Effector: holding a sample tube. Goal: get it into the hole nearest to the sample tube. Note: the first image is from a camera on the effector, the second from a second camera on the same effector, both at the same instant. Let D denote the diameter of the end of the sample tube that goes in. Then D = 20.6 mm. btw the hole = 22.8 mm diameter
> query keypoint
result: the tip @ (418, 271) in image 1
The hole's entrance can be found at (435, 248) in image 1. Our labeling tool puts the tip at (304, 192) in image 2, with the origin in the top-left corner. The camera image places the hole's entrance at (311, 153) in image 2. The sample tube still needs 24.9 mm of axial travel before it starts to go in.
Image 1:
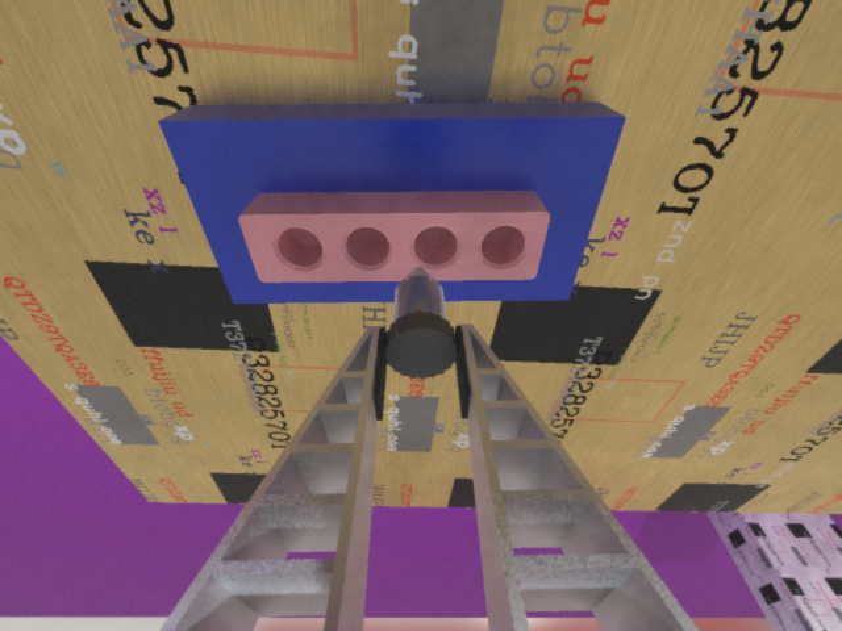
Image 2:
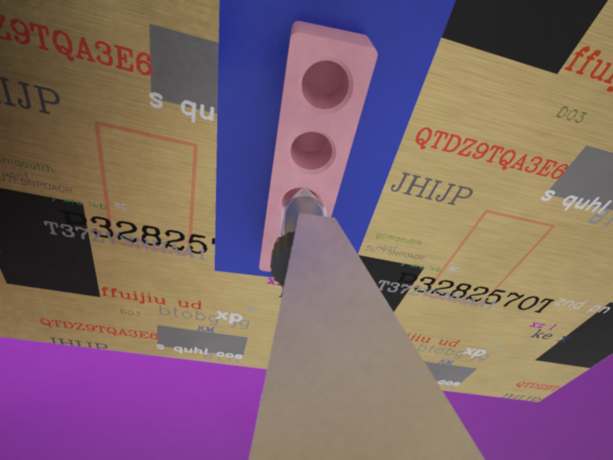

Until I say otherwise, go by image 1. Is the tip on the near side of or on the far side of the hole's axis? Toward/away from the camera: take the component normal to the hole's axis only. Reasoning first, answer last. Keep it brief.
Image 1: tip at (418, 271), hole at (435, 248)
Image 2: tip at (304, 192), hole at (311, 153)
Let g be the gap along the axis, d the offset away from image 1's camera, and s the offset to the right in image 1
s ≈ -9.2 mm
In image 1 it looks 9.8 mm out along the axis: 0.5 g + 0.86 d + 0.04 s = 9.8
In image 2 it looks -4.3 mm across the axis (right is positive): 0.98 d + 0.17 s = -4.3
Solving: g = 25.1 mm, d = -2.8 mm
So: near side
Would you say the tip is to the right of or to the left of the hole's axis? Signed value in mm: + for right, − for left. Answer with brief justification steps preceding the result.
Tip at (418, 271), hole at (435, 248)
Gap along the axis ≈ 24.9 mm
Pushed straight in, it lands at (417, 244)
Its miss has a component of 17.7 px left
Scale that way ≈ 1.94 px/mm
Offset = 17.7 / 1.94 = 9.1 mm
So: -9.1
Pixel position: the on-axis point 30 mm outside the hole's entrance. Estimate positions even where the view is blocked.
(438, 281)
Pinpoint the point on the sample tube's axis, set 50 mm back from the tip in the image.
(421, 347)
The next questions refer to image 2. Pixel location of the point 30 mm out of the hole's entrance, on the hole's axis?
(312, 183)
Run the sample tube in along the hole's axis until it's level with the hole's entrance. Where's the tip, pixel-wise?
(304, 167)
